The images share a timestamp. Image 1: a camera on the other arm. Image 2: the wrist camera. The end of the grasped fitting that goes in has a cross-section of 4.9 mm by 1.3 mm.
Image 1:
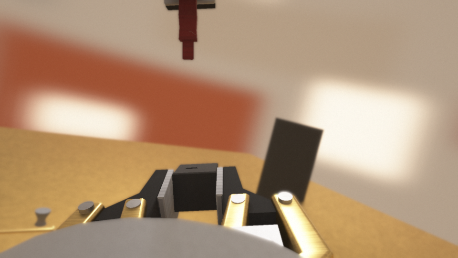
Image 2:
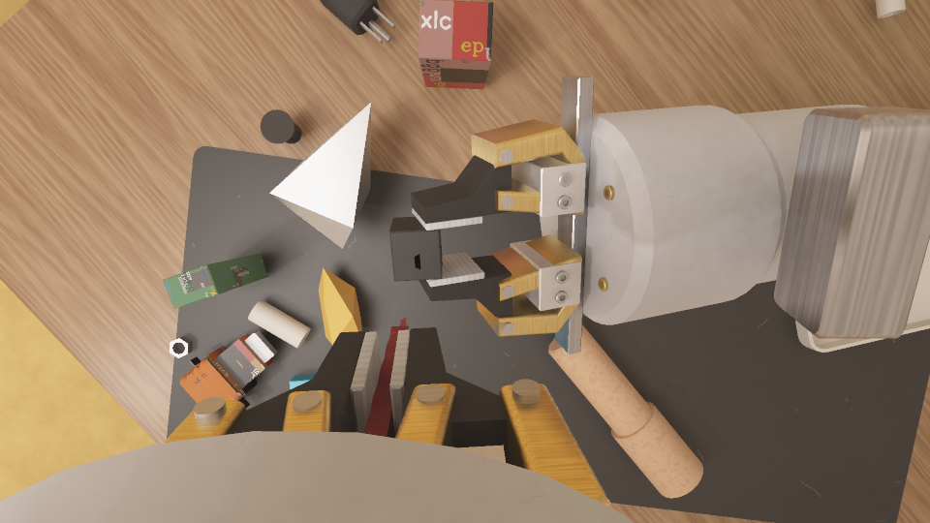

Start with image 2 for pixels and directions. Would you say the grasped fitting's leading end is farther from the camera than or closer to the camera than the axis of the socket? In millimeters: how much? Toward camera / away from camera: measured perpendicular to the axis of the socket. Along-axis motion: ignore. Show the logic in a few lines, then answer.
Image 2: tip at (404, 325), socket at (417, 261)
Image 1: tip at (188, 59), socket at (191, 168)
Let g be the gap along the axis, d the offset away from image 2's camera, and s the offset to the right in image 2
s ≈ -1.4 mm
In image 2 it looks 16.6 mm out along the axis: 0.38 g + 0.93 d + 0.01 s = 16.6
In image 1 it looks 45.0 mm out along the axis: 0.97 g + 0.08 d - 0.22 s = 45.0
Solving: g = 46.2 mm, d = -1.0 mm
Answer: 1.0 mm closer
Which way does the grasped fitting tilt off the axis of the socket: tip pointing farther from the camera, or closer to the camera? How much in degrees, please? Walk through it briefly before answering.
If it were straight, the grasped fitting would be seen about 29° from end-on
It's seen about 27° from end-on
Its back end leans 29 - 27 = 2° closer to the camera, so its tip points farther from the camera
Answer: 2° farther
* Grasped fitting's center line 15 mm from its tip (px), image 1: (188, 23)
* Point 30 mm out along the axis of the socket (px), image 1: (187, 98)
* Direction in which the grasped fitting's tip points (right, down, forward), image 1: [0.00, 1.00, 0.07]
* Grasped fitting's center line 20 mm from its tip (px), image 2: (395, 365)
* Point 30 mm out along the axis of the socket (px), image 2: (412, 301)
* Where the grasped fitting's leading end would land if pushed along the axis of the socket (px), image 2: (413, 259)
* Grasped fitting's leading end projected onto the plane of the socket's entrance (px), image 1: (194, 167)
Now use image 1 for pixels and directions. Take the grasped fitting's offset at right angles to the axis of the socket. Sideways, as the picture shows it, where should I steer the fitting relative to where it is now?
Further left
